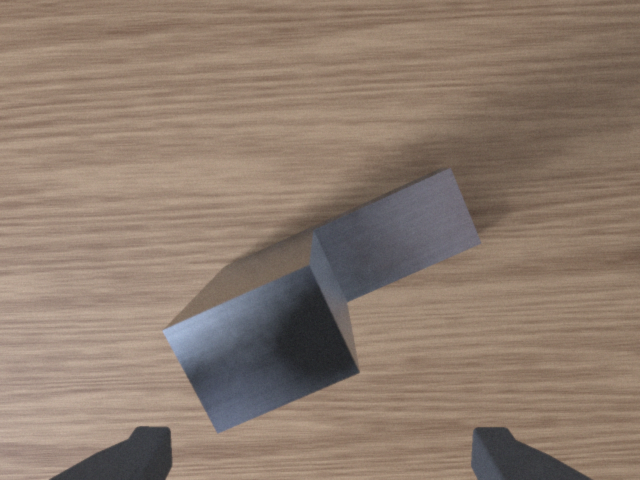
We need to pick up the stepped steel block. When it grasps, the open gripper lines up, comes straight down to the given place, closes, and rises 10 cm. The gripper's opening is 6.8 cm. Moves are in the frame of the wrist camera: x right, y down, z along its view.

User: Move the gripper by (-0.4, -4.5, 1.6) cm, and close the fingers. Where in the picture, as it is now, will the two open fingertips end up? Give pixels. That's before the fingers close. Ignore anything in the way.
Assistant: (177, 247) and (437, 248)

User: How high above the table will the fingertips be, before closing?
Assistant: 3.1 cm

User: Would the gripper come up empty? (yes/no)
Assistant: yes
